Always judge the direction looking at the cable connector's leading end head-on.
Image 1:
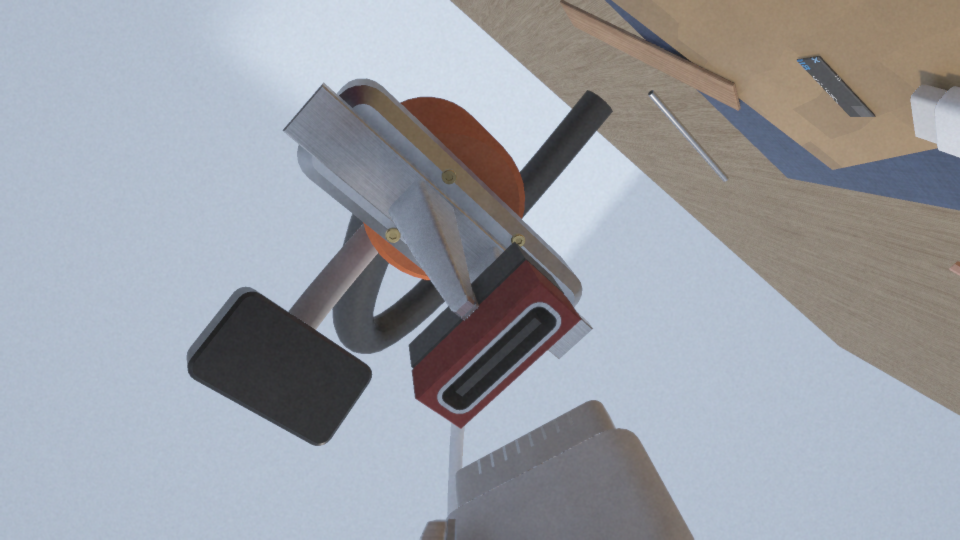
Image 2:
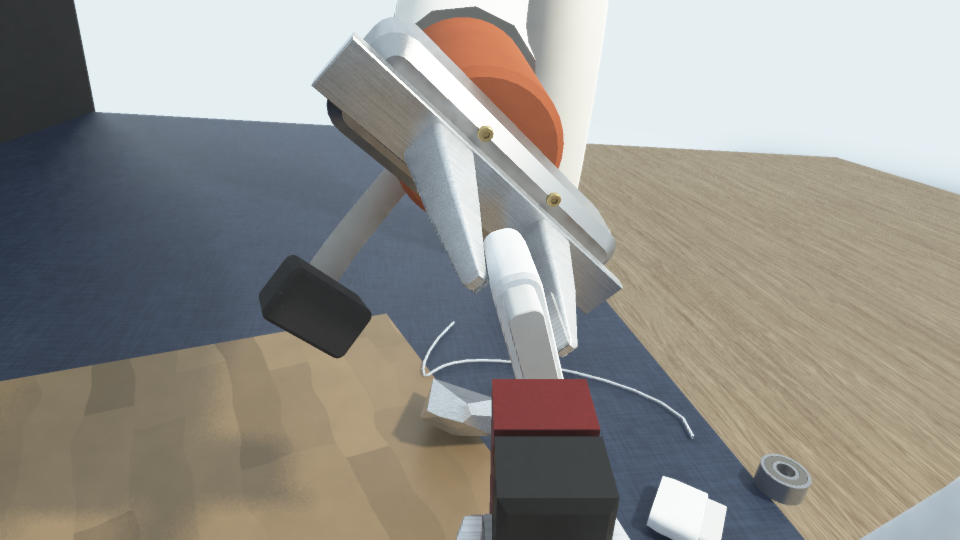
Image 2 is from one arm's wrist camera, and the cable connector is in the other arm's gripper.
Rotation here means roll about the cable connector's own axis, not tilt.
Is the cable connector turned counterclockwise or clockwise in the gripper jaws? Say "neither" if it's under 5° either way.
Clockwise
